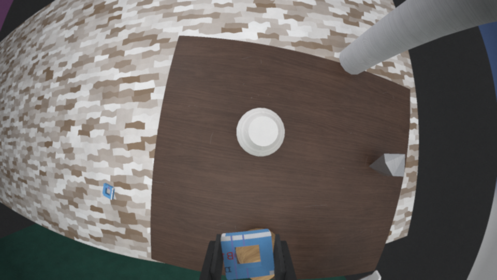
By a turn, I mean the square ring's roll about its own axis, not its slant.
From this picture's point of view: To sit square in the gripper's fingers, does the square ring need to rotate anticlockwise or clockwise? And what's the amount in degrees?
clockwise, 6°
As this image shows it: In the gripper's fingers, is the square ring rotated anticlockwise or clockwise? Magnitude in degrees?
anticlockwise, 6°
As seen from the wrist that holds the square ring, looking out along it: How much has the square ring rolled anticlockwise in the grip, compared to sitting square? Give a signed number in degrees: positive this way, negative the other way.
6
